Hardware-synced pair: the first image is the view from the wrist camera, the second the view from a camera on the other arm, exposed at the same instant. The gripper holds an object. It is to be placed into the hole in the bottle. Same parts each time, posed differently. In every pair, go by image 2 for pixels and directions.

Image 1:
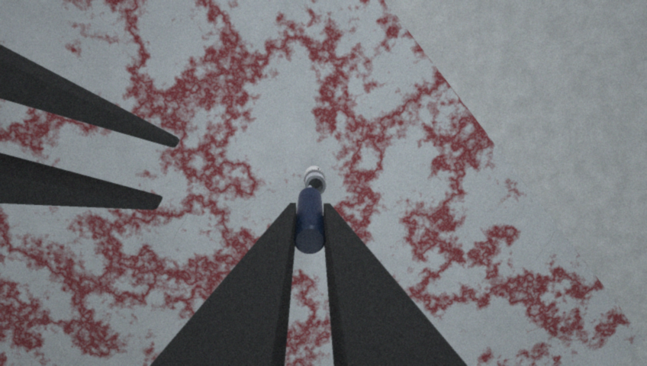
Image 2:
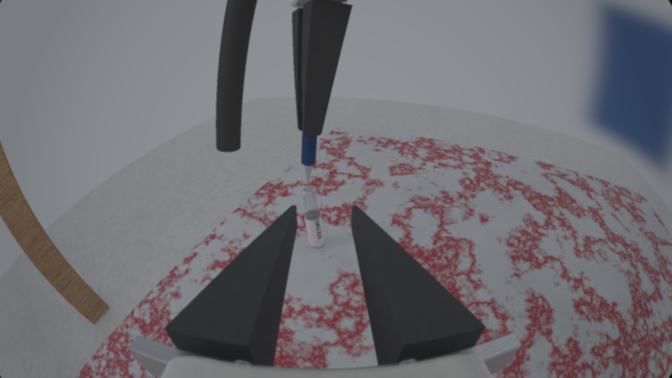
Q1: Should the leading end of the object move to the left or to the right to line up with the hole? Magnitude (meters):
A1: left, 0.0002 m
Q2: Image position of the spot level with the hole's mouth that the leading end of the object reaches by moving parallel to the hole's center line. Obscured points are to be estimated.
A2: (308, 191)
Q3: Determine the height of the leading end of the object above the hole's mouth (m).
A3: 0.0088 m

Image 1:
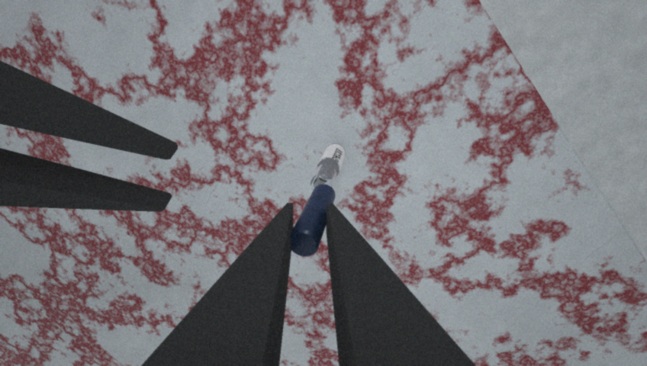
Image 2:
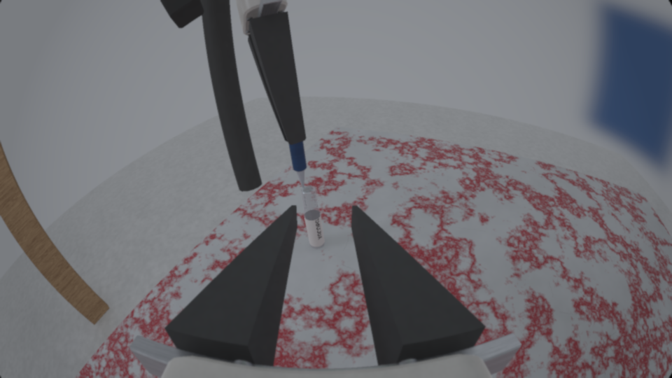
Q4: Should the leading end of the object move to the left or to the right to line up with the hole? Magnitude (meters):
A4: right, 0.0045 m
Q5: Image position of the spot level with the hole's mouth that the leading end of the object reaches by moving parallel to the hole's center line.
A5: (303, 187)
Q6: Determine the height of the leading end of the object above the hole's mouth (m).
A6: 0.0002 m

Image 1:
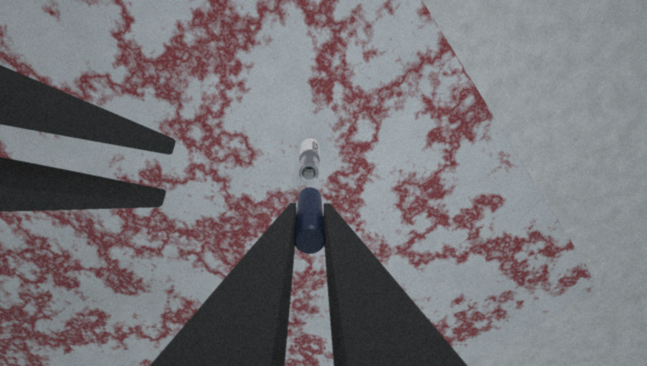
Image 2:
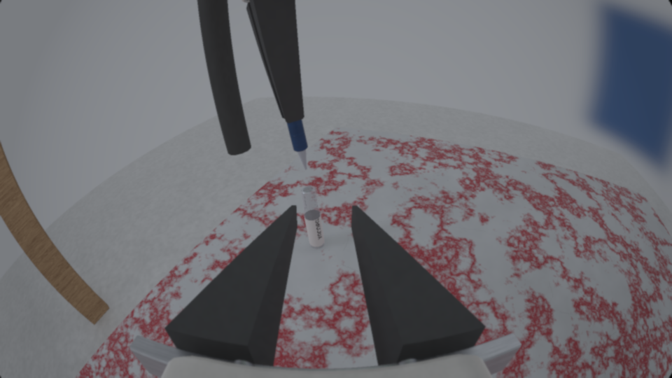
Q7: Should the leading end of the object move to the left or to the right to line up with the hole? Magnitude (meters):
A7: left, 0.0010 m
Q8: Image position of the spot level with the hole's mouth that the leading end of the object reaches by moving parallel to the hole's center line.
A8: (309, 188)
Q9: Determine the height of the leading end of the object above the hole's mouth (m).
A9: 0.0220 m

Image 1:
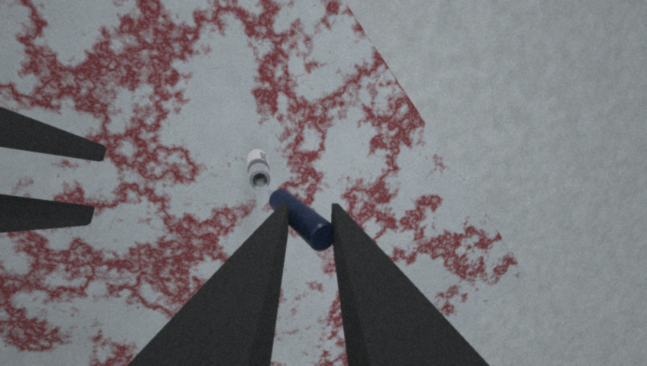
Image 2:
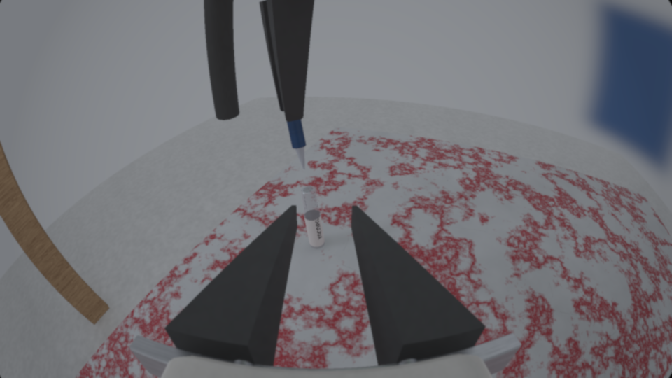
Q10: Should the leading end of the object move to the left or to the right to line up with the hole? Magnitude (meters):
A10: right, 0.0007 m
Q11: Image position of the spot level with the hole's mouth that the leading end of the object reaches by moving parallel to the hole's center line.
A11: (307, 187)
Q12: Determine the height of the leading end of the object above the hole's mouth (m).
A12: 0.0209 m
